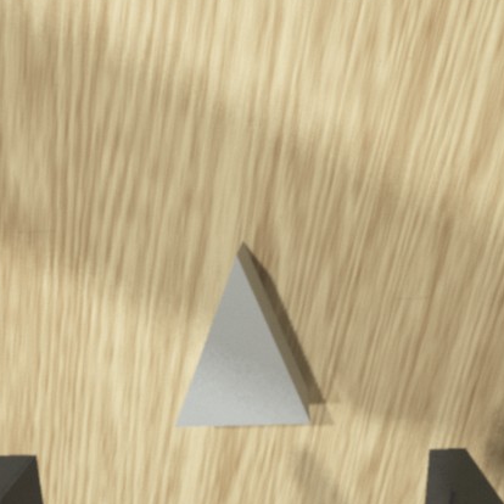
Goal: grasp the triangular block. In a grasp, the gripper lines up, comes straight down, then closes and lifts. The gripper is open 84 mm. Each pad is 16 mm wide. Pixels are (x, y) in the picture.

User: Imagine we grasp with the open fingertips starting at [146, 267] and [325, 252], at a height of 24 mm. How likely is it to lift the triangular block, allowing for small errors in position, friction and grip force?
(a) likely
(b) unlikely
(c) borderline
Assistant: a
